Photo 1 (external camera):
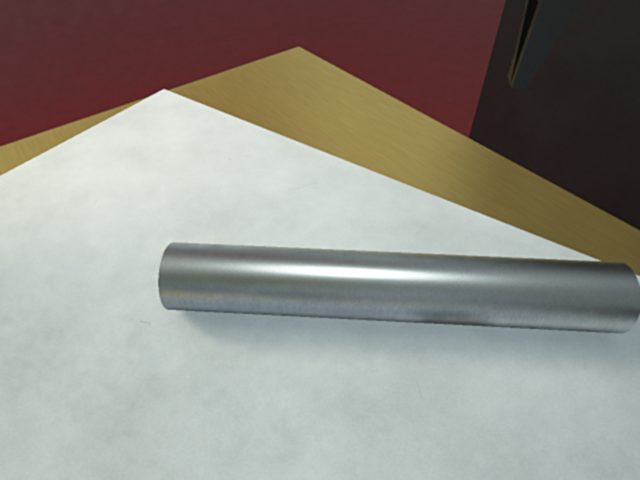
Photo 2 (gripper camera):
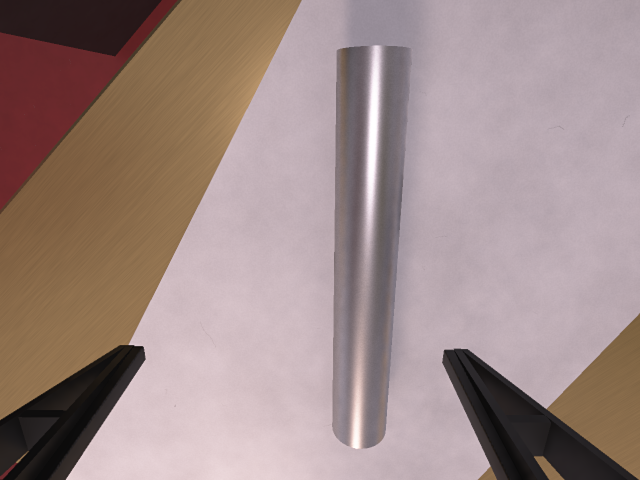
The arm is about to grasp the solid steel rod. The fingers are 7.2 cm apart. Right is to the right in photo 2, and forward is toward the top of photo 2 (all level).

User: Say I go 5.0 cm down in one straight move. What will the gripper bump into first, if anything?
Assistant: Nothing
